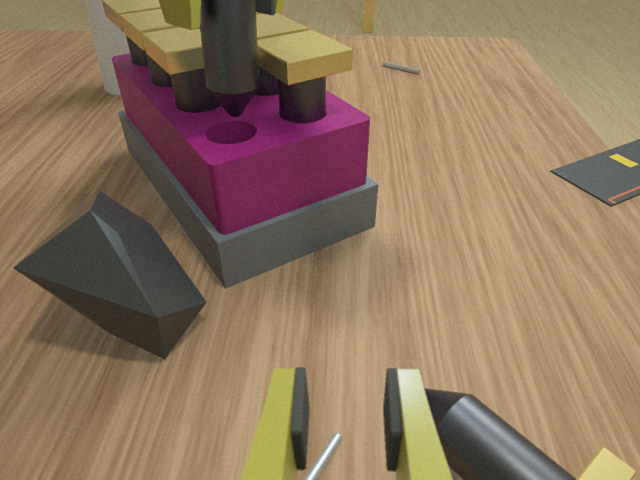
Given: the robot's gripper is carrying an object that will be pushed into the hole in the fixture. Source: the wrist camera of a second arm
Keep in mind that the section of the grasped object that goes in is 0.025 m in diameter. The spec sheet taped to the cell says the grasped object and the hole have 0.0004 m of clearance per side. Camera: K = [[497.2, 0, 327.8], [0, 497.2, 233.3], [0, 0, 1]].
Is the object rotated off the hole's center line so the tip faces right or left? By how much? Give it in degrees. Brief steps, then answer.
Tip at (235,115)
50 mm back along its center line: (226,4)
If it were straight, that would be at (222,6)
The difference has a component of 4.5 px right
At about 2.35 px/mm, that's 4.5 / 2.35 = 1.9 mm
Its tail end leans asin(1.9 / 50) = 2° that way, so its tip points left
=> left, 2 degrees
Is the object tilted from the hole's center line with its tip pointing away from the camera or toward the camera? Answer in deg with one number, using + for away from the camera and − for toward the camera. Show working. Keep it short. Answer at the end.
Tip at (235,115)
50 mm back along its center line: (226,4)
If it were straight, that would be at (222,6)
The difference has a component of 1.8 px away from the camera
At about 0.6 px/mm, that's 1.8 / 0.6 = 3.0 mm
Its tail end leans asin(3.0 / 50) = 3° that way, so its tip points toward the camera
=> -3
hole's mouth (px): (231,132)
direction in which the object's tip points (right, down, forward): [-0.03, 0.83, 0.56]
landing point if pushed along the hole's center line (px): (237,130)
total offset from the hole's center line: 3.2 mm
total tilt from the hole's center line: 4 degrees
